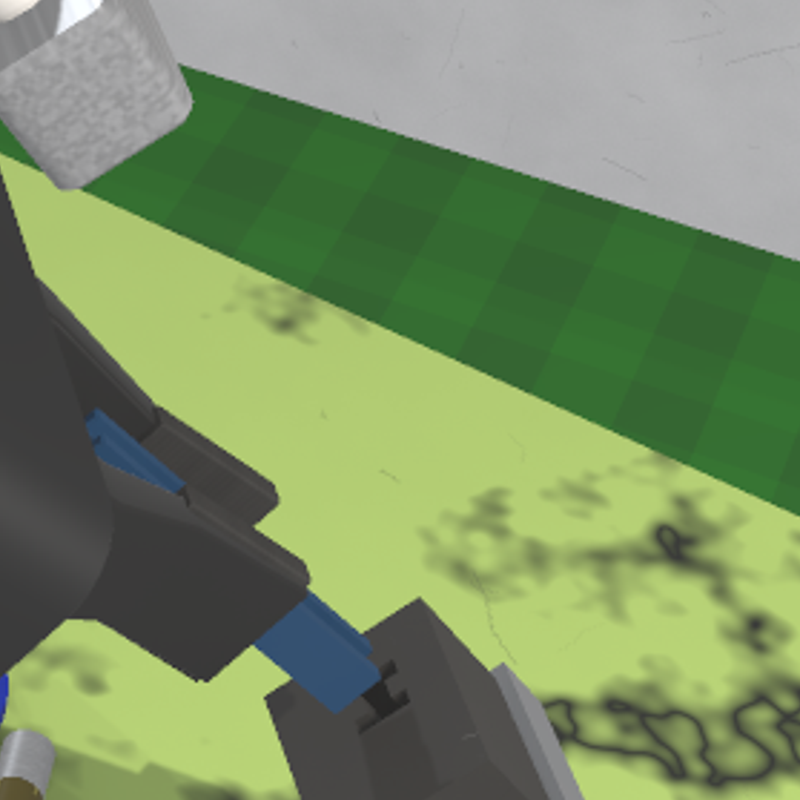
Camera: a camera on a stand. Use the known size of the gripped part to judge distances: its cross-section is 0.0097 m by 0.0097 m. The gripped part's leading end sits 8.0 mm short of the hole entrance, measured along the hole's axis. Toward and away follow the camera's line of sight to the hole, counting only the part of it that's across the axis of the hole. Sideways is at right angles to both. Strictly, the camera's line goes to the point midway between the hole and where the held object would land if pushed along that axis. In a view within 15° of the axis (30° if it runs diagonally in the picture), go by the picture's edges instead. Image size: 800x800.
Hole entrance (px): (375, 696)
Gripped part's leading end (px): (354, 679)
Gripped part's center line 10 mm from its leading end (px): (314, 645)
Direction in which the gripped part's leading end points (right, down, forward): [0.67, 0.62, 0.41]
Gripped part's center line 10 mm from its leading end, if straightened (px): (322, 646)
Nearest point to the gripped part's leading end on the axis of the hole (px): (351, 671)
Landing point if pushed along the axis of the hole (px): (379, 704)
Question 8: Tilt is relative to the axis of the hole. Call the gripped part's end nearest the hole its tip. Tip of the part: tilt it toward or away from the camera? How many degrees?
Away, 10°
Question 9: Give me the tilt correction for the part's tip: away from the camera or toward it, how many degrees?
Away from the camera, 10°
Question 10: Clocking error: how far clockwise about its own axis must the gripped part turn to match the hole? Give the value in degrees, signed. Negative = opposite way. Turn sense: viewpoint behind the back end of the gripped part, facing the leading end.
0
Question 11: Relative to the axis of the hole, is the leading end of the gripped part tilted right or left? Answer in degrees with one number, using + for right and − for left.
5
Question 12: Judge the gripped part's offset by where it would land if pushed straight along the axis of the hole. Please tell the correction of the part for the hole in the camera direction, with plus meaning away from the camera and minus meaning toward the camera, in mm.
+1.8 mm
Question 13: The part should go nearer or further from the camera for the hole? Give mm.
Further, 1.8 mm.
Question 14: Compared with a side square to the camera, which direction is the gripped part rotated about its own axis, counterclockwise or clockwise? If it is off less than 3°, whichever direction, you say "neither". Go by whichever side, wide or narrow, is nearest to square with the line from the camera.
Clockwise
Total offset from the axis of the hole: 1.9 mm
